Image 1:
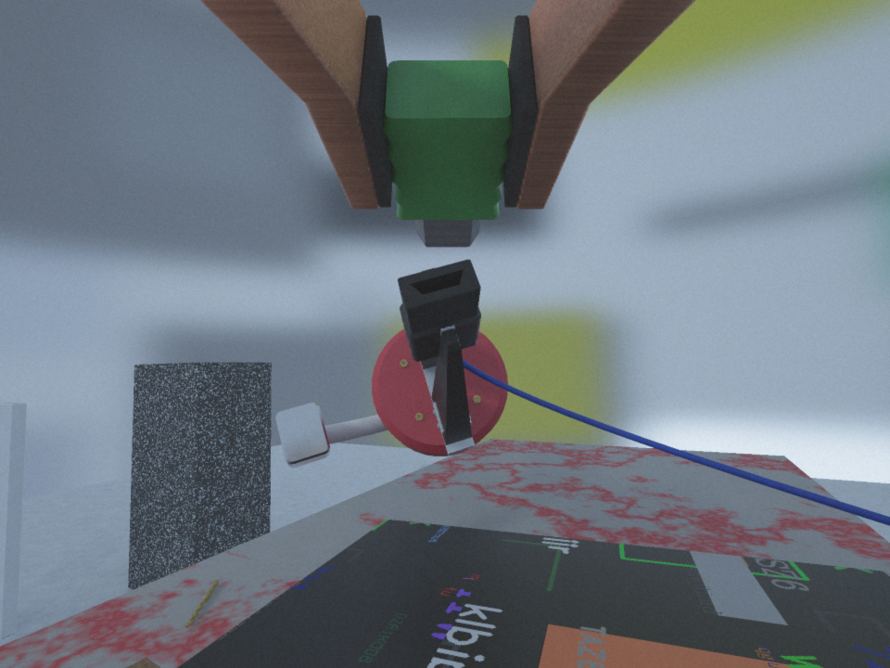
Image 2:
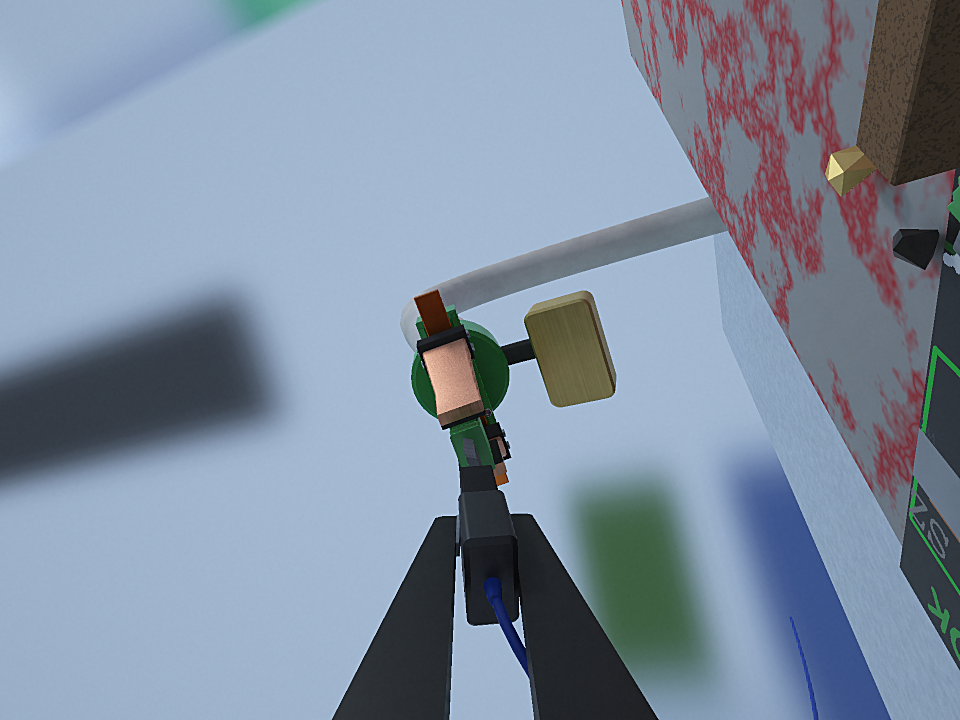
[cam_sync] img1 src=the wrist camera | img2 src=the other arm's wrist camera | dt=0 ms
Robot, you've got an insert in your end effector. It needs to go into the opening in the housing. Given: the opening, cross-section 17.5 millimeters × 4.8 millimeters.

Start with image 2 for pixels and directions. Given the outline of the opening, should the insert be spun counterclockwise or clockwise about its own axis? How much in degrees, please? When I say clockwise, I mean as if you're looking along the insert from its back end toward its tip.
counterclockwise, 16.8°
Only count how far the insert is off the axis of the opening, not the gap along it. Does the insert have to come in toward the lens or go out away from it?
in
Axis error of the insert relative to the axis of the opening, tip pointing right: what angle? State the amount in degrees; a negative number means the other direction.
-0.5
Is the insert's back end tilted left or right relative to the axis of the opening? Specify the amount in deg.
right, 0.5°
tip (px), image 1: (447, 240)
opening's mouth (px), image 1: (439, 283)
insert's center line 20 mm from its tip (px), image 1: (447, 189)
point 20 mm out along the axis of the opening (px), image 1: (437, 247)
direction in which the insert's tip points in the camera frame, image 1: [0.00, 0.36, 0.93]
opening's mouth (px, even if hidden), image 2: (476, 497)
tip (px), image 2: (476, 471)
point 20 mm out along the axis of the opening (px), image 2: (472, 471)
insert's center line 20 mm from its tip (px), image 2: (472, 451)
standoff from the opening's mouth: 25 mm
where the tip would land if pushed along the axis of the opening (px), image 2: (482, 502)
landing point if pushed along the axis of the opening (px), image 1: (448, 285)
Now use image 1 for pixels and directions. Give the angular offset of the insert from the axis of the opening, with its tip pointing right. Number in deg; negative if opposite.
-0.2
